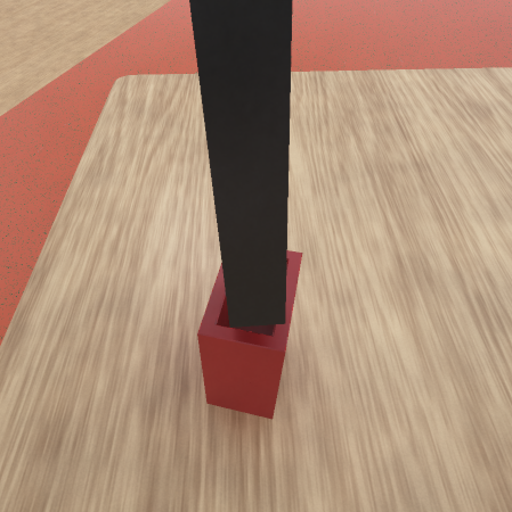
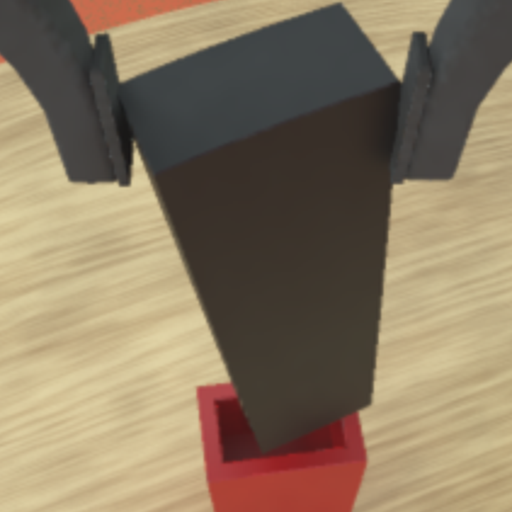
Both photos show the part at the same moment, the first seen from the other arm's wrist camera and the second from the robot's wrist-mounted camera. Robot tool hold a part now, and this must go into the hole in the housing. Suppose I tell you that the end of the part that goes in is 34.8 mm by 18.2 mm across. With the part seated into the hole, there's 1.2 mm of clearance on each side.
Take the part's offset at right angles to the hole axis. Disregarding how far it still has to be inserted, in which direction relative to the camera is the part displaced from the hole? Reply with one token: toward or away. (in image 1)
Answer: toward
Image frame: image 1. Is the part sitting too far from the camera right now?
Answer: No
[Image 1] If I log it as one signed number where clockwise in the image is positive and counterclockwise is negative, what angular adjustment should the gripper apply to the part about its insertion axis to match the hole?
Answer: 15°
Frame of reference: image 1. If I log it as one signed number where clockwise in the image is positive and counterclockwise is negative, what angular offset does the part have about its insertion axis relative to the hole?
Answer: -15°
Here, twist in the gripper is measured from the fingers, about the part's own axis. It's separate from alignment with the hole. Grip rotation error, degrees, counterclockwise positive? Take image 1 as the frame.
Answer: +23°
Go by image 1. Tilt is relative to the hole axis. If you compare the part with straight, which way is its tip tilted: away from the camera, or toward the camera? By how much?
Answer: Toward the camera, 7 degrees
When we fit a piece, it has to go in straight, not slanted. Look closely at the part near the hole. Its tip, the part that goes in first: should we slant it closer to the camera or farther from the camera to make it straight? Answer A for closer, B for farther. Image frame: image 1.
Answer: B
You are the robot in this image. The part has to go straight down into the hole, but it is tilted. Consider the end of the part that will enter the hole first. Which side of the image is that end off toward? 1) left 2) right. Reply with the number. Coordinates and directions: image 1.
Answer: 2
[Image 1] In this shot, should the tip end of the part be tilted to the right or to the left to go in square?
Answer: It should be tilted to the left.
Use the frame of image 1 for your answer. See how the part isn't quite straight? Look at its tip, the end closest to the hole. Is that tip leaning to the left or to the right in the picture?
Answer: Right
